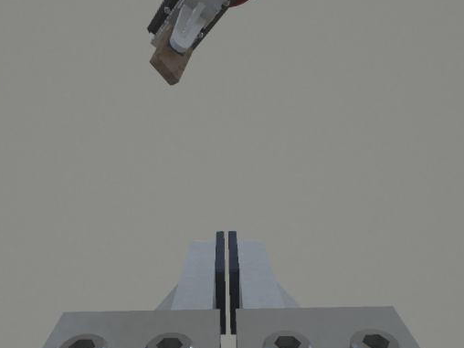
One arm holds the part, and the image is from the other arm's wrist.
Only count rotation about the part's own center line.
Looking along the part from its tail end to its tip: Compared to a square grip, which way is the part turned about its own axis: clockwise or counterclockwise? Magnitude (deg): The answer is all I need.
Counterclockwise, 18°
